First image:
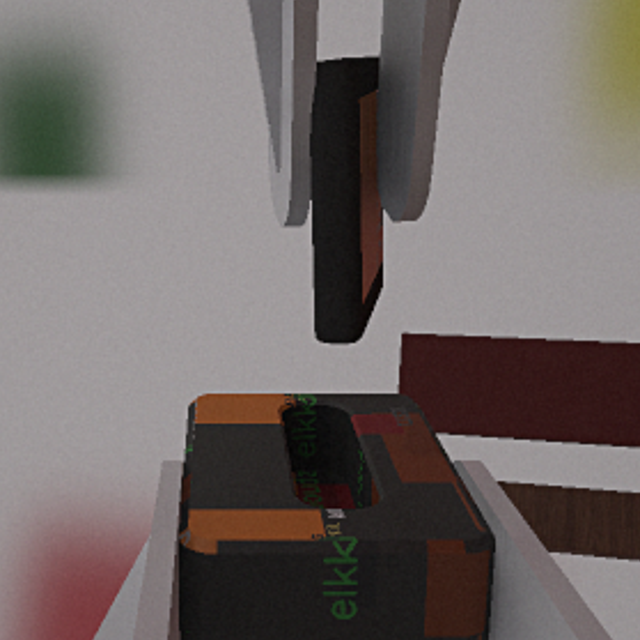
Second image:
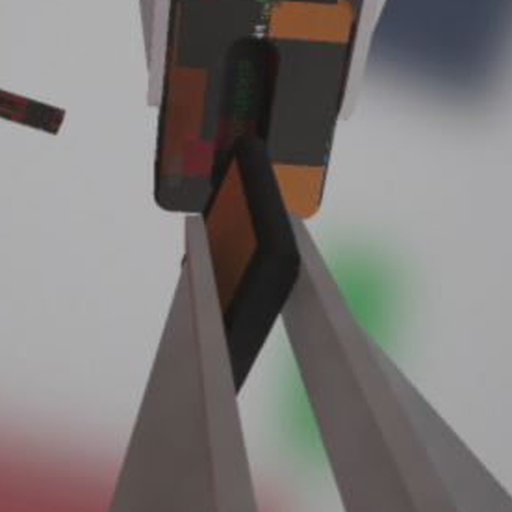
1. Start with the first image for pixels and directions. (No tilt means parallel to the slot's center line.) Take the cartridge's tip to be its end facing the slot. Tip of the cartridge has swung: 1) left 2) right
2
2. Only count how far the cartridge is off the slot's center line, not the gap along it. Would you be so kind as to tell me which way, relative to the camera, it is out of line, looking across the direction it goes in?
Away from the camera
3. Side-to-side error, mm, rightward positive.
3.4 mm
